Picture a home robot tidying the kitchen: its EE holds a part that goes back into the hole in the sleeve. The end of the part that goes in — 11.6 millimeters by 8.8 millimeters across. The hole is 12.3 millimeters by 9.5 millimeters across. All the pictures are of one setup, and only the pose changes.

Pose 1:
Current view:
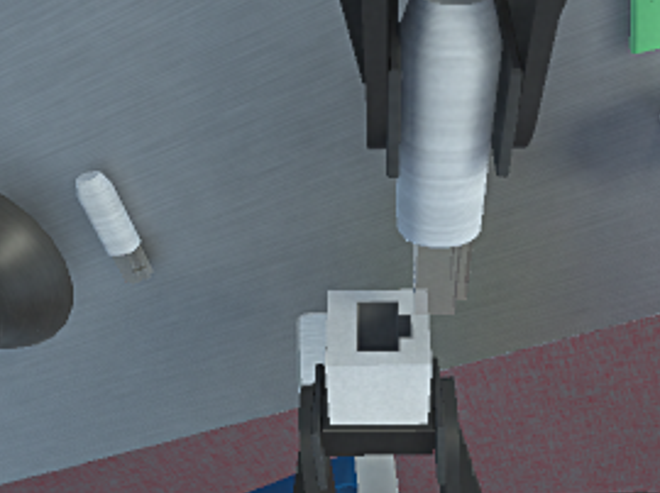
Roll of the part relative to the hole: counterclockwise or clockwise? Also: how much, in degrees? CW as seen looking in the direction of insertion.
0 degrees

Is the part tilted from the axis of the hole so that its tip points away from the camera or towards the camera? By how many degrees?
0 degrees

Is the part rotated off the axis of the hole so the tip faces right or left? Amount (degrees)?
0 degrees

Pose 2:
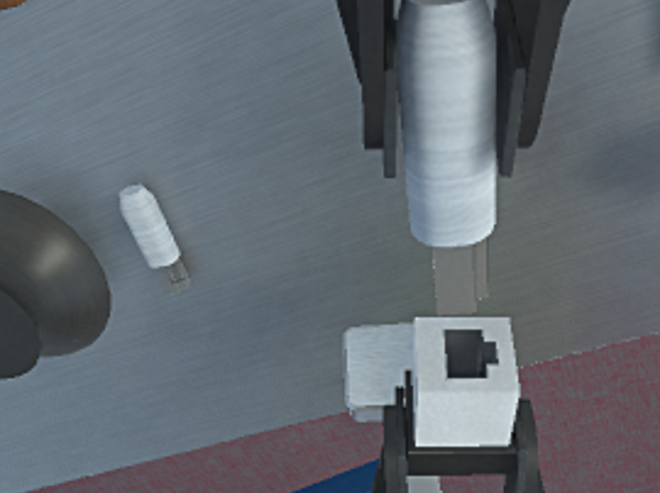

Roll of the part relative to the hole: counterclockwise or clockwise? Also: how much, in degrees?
0 degrees

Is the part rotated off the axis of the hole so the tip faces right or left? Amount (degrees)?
6 degrees right

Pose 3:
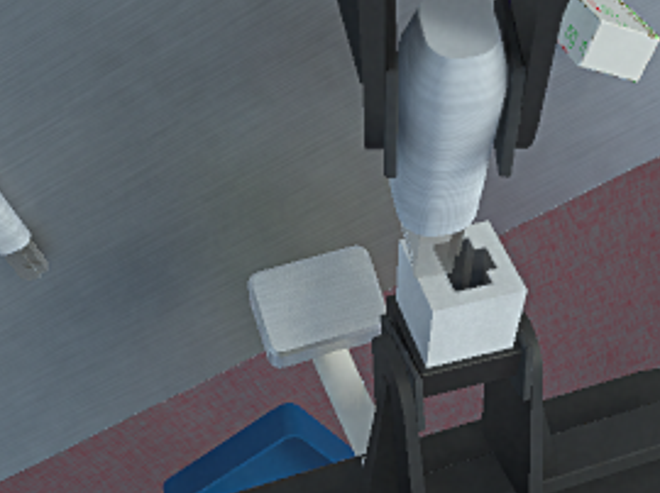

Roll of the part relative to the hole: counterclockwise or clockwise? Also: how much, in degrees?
6 degrees clockwise

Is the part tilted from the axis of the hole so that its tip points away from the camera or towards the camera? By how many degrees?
15 degrees away

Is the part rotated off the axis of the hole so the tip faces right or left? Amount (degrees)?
2 degrees left

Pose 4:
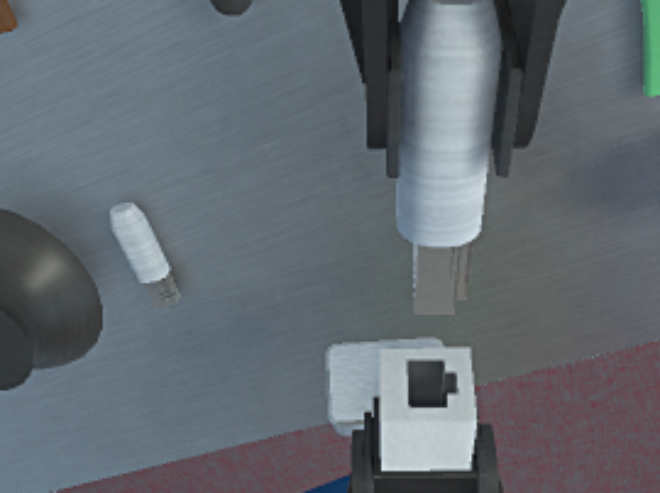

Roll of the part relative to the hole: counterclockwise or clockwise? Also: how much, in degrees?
0 degrees

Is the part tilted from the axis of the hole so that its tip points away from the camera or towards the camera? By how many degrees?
0 degrees

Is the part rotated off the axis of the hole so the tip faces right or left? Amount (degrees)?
0 degrees

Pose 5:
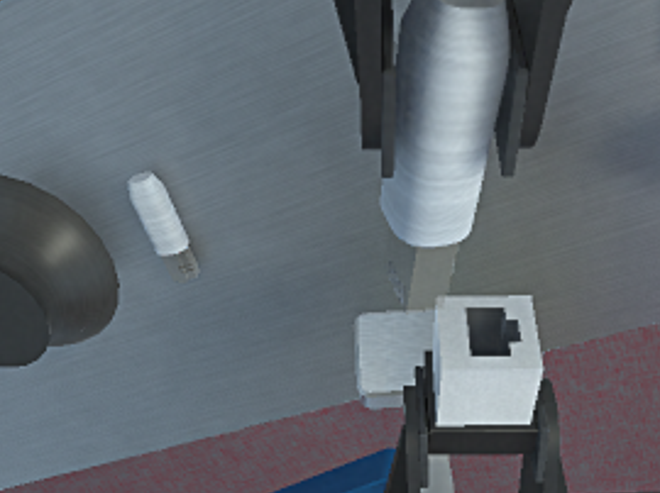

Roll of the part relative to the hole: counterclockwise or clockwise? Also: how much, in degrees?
18 degrees counterclockwise

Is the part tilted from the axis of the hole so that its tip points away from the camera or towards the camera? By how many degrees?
0 degrees

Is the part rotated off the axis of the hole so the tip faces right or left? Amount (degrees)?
6 degrees left

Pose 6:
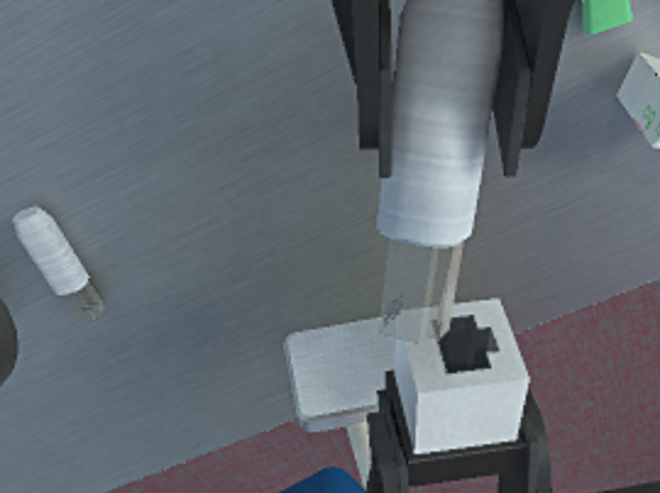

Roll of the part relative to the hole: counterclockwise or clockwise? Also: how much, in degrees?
33 degrees clockwise

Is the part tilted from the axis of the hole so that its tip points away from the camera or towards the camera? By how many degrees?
24 degrees towards

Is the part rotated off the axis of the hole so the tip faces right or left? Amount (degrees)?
4 degrees left

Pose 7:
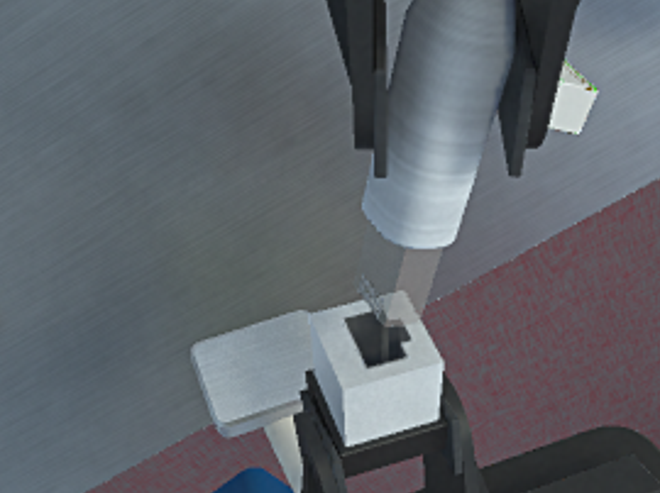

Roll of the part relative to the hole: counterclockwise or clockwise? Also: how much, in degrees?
6 degrees counterclockwise

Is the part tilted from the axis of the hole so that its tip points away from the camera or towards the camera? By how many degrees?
10 degrees towards

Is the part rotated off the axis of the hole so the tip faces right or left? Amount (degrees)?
13 degrees left

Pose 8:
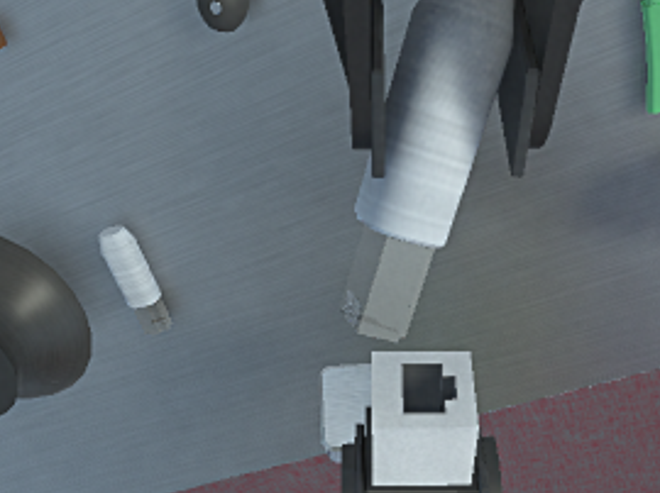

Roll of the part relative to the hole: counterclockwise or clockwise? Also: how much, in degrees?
11 degrees counterclockwise

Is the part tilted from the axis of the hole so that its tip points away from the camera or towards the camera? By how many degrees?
27 degrees towards

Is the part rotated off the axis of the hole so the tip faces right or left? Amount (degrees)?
17 degrees left
